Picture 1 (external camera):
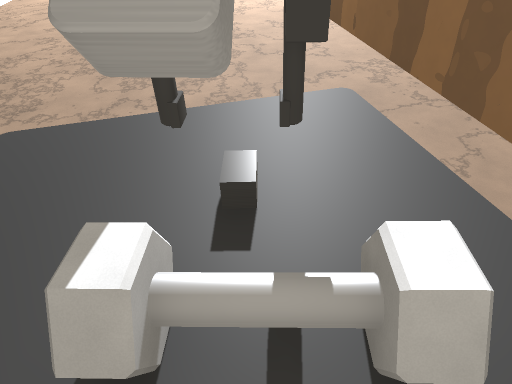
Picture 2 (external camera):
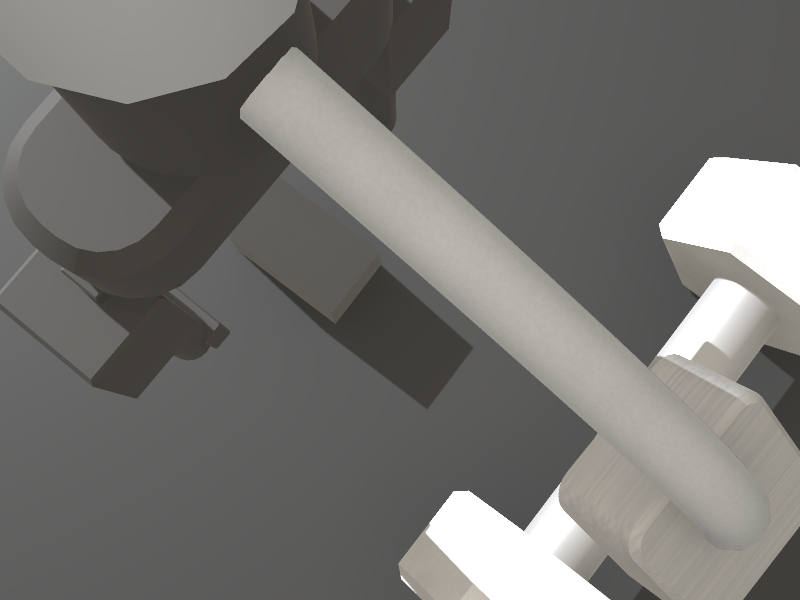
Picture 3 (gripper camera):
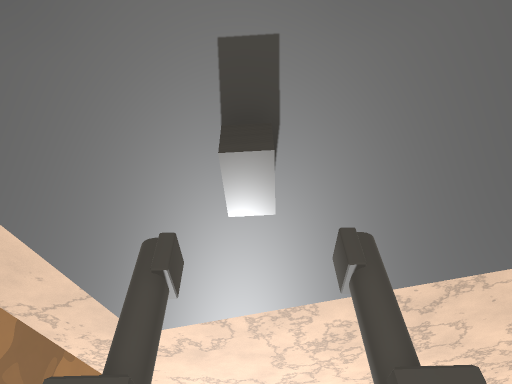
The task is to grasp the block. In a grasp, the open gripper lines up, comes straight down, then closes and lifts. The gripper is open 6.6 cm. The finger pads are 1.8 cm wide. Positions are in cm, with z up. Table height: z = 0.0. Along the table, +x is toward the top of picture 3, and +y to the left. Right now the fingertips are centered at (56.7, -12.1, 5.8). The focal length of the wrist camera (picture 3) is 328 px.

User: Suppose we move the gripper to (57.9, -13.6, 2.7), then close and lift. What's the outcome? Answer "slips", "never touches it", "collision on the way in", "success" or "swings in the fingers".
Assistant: never touches it

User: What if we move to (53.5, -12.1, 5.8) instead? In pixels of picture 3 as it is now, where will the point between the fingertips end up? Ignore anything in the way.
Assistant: (257, 286)
